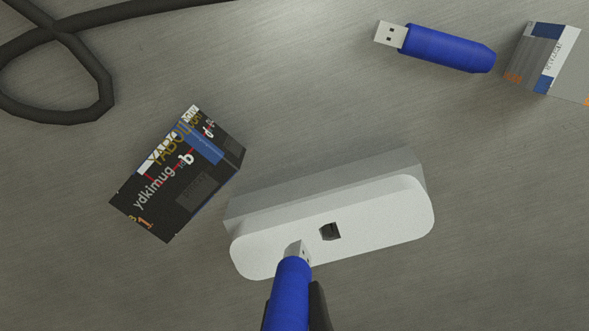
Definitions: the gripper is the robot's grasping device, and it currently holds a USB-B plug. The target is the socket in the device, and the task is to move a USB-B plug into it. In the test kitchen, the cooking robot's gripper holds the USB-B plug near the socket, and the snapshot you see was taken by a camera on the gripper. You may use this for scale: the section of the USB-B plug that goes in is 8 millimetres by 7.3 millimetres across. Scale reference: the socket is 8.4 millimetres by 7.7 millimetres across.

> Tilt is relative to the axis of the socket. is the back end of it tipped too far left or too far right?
left
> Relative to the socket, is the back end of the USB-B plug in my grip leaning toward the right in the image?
No
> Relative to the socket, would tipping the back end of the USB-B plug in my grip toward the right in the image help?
Yes
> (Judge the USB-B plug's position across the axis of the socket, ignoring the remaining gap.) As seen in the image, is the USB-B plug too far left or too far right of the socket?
Too far left
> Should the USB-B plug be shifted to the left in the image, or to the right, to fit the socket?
It should be shifted to the right.
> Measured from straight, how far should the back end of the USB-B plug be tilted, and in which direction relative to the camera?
5°, away from the camera
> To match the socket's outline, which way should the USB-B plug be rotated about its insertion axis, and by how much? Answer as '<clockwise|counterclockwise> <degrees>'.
clockwise 9
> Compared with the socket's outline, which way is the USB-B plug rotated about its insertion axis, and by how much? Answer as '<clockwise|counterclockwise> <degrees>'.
counterclockwise 9
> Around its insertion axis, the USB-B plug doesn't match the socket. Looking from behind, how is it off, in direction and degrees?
Counter-clockwise by 9°
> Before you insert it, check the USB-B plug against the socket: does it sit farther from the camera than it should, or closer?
Closer
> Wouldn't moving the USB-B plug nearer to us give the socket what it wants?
No
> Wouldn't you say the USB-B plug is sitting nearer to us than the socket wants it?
Yes
